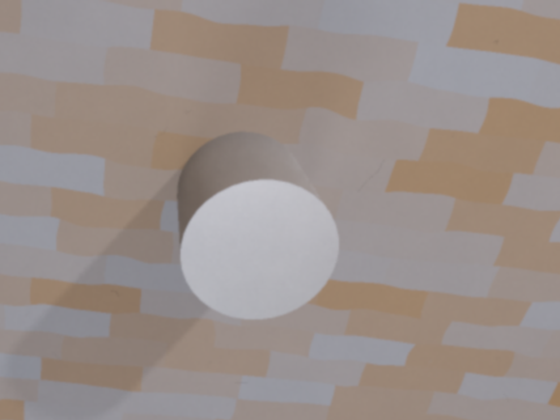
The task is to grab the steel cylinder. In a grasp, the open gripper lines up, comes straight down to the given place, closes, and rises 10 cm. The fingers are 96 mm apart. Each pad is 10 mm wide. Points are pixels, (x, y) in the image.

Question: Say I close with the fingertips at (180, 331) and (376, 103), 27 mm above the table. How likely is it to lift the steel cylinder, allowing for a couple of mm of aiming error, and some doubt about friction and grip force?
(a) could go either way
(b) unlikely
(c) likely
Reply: c
